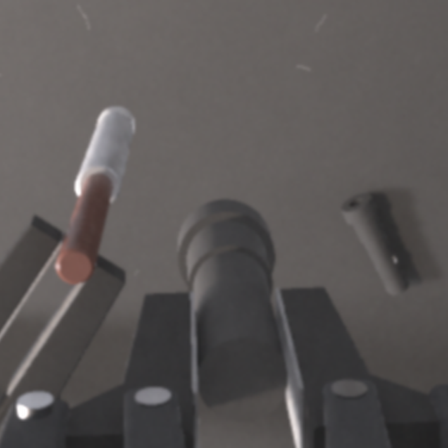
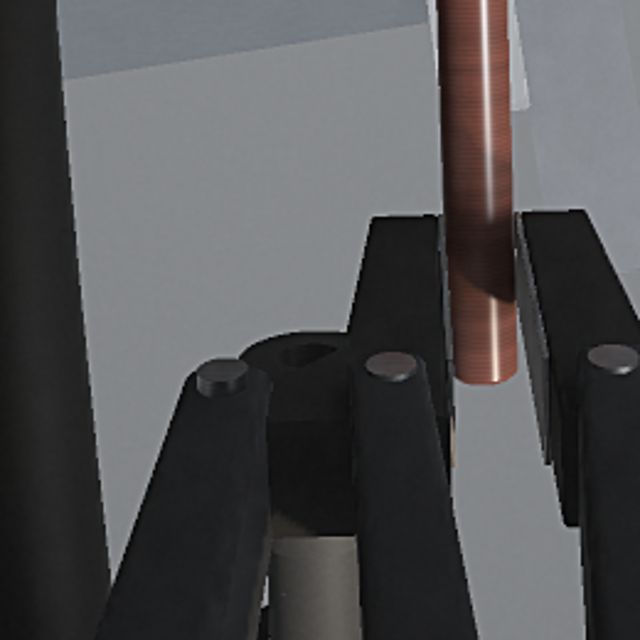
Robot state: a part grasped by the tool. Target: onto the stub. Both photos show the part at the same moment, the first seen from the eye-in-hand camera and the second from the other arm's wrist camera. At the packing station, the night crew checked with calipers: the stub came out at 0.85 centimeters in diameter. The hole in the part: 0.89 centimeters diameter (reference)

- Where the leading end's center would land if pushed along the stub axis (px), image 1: x=223, y=234
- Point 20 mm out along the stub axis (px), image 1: x=64, y=302
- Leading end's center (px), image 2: x=309, y=355
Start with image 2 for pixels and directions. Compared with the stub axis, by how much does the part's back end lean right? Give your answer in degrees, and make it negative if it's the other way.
0
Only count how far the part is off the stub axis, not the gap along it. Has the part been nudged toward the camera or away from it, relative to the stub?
Away from it
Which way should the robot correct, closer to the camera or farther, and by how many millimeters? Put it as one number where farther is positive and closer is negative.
-24.9 mm
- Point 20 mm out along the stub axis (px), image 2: x=488, y=534
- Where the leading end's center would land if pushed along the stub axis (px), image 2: x=307, y=311
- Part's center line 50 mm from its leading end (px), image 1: x=237, y=342
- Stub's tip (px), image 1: x=75, y=267
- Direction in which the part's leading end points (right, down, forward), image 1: [-0.03, -0.21, 0.98]
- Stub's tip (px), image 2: x=483, y=374
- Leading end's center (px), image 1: x=224, y=243
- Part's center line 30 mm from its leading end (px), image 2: x=317, y=565
